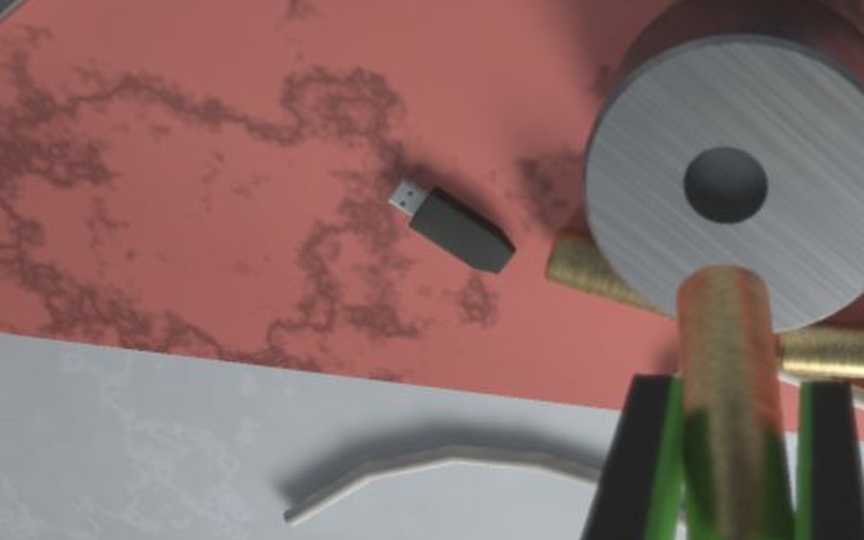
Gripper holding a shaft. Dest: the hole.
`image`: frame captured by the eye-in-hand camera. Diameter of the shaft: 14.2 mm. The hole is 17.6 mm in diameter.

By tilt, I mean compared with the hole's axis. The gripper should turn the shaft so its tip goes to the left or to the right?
So the tip goes to the right.
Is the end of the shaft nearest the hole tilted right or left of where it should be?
left
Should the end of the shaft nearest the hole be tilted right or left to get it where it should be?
right
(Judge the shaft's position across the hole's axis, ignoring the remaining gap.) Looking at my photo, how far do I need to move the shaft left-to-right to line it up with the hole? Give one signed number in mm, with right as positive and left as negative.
-2 mm
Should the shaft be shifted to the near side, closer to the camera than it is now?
No
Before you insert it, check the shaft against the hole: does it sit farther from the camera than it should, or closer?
Closer
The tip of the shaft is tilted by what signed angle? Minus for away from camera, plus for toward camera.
+14.6°
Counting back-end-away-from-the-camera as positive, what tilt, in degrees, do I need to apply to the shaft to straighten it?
-14.6 degrees
